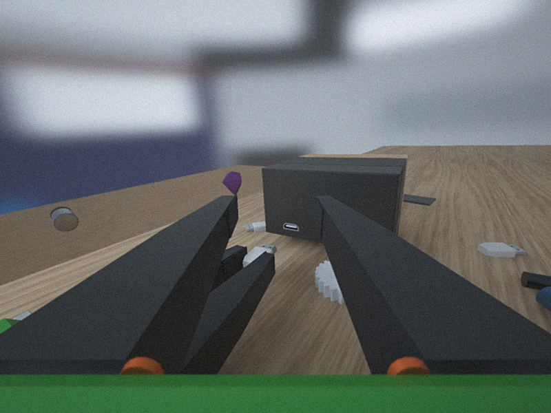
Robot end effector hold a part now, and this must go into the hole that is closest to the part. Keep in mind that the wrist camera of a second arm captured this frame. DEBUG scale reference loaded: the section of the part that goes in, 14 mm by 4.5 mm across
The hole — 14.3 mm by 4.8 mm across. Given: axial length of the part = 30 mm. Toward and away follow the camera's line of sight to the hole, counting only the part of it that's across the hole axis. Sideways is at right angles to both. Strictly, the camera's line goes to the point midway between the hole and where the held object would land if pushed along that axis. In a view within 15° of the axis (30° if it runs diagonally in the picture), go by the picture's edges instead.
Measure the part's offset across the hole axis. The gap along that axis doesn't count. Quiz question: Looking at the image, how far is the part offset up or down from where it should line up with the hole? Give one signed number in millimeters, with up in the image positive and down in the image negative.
-2.0 mm

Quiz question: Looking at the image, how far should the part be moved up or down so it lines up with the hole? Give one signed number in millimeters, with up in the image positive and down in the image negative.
+2.0 mm

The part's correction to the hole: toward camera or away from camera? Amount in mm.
Toward camera, 2.1 mm.
